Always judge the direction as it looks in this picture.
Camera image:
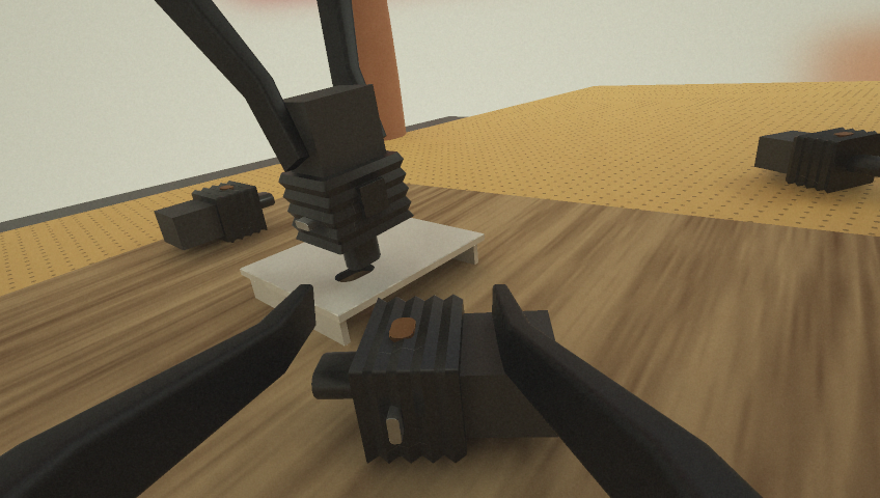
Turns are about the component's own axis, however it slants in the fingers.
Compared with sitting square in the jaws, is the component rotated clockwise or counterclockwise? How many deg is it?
0 deg
